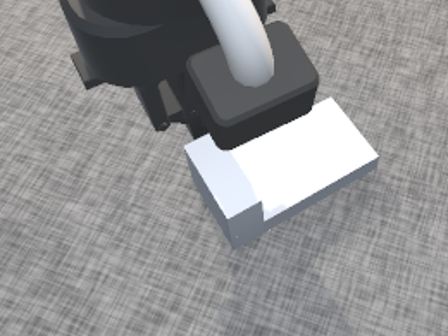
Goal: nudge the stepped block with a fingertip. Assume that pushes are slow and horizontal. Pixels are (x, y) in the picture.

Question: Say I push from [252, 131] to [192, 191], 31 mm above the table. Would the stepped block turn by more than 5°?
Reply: Yes.
